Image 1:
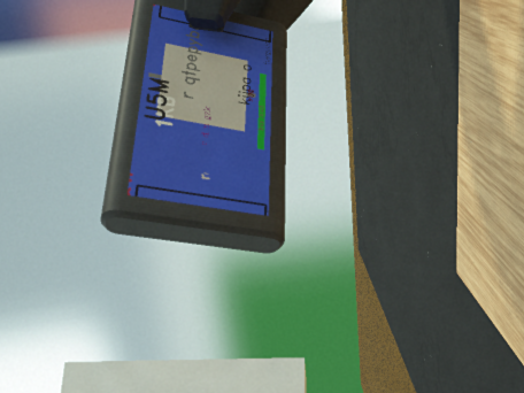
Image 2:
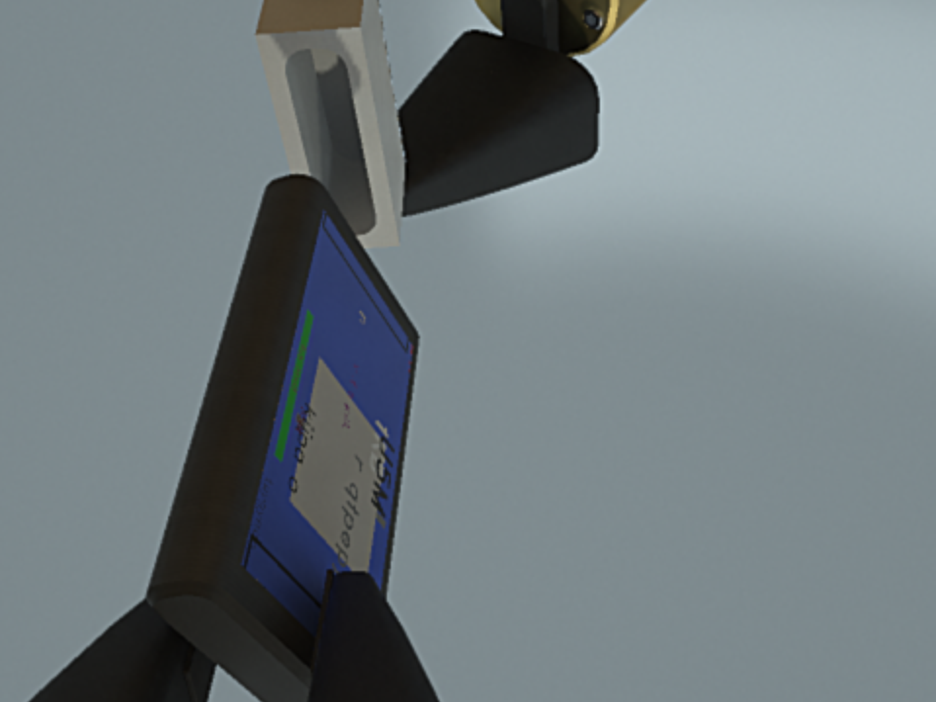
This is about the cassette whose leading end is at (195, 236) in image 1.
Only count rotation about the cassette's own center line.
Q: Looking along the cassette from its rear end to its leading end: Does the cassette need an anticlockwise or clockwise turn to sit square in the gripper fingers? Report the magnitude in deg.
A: Clockwise, 20°
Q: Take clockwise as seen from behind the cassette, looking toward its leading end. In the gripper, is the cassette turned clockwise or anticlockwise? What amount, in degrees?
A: Anticlockwise, 20°
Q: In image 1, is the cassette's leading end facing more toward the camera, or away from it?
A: Toward
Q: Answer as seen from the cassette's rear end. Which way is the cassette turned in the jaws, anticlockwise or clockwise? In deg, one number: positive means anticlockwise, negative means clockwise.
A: 20
